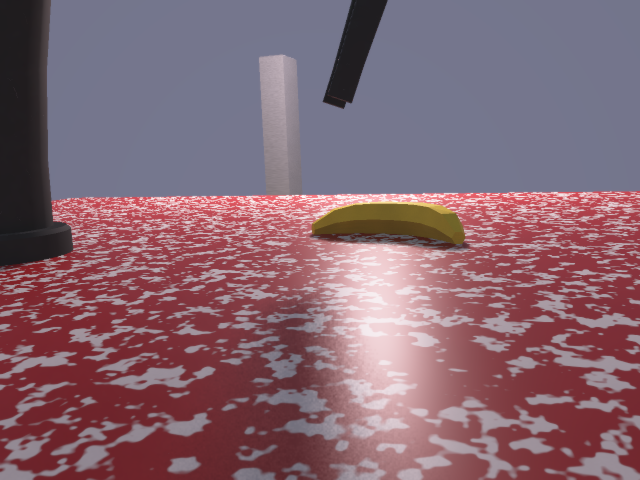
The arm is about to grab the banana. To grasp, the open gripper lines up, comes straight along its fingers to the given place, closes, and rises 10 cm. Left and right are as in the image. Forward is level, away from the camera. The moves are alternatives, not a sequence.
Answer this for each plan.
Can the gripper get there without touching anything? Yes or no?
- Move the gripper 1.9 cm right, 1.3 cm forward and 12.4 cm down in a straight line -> No
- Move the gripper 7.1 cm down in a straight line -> Yes
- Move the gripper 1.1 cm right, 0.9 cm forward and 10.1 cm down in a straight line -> No
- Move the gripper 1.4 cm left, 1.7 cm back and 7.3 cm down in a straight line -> Yes
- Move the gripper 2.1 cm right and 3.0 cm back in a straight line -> Yes
